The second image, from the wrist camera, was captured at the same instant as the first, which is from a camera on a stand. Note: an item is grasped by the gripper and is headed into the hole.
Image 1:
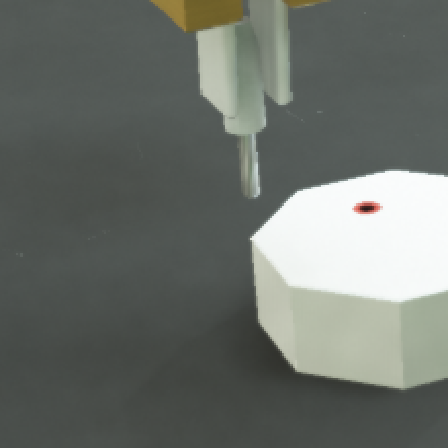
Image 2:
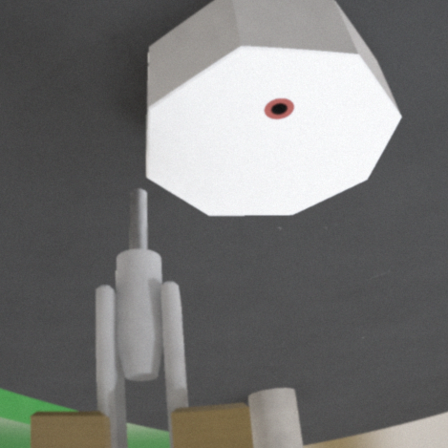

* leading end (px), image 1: (251, 195)
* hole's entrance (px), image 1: (367, 207)
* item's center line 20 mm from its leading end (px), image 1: (244, 118)
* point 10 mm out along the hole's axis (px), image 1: (365, 172)
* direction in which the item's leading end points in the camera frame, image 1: [0.05, 0.90, 0.44]
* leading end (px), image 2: (138, 191)
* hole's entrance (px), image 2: (279, 108)
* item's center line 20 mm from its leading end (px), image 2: (138, 267)
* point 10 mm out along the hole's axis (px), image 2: (286, 139)
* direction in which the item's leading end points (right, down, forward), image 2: [-0.09, -0.82, 0.57]
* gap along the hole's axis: 16.4 mm
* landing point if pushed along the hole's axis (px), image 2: (138, 139)
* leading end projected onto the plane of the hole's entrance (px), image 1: (257, 257)
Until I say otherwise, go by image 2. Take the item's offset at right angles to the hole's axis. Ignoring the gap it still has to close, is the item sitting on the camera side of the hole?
No
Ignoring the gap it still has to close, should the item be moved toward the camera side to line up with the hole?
Yes
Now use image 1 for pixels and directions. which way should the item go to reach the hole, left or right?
right
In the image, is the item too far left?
Yes
